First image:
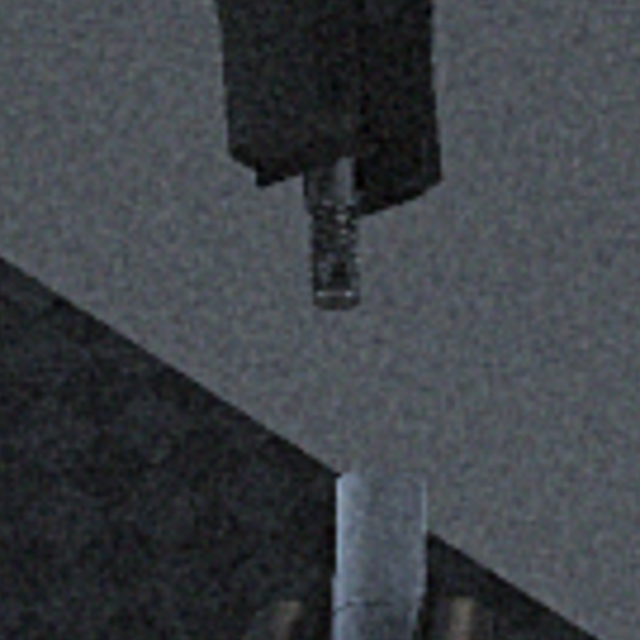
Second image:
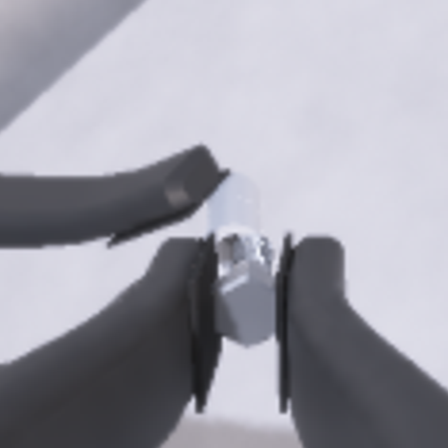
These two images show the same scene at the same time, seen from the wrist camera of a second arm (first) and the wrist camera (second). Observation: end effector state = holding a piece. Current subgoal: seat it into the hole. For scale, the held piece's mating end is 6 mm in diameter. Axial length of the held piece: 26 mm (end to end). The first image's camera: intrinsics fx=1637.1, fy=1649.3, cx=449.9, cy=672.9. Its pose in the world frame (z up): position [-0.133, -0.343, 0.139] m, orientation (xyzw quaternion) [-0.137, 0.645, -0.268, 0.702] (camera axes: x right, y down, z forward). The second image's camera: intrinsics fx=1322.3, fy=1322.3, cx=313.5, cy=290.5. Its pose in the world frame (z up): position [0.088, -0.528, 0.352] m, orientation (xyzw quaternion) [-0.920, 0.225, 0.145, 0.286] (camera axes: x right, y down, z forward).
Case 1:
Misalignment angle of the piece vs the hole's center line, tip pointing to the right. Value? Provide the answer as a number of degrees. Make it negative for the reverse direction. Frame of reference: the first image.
2
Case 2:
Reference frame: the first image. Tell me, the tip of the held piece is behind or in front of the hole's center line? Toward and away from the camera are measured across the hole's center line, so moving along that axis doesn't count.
behind
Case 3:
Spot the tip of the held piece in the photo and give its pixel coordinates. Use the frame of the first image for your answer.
[336, 302]
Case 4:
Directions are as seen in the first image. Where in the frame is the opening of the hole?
[381, 483]
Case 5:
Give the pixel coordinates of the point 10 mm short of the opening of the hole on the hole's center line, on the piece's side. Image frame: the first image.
[382, 400]
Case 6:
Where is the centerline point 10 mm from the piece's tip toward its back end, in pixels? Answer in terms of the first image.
[334, 225]
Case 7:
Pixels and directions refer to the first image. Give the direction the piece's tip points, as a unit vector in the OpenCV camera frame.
[0.03, 0.99, -0.17]
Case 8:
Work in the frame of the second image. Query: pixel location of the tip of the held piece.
[253, 251]
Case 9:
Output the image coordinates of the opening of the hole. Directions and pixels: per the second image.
[234, 253]
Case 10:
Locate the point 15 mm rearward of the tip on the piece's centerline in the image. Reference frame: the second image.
[250, 285]
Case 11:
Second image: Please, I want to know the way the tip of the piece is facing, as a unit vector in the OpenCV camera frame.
[-0.01, -0.35, 0.94]
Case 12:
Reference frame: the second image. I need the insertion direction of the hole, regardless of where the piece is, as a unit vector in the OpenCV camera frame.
[-0.06, -0.36, 0.93]
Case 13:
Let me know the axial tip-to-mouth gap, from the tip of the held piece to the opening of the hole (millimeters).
25.5 mm
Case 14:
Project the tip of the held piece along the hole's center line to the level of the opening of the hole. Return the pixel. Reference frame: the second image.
[251, 200]
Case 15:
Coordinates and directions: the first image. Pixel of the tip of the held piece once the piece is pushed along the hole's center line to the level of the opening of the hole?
[332, 502]
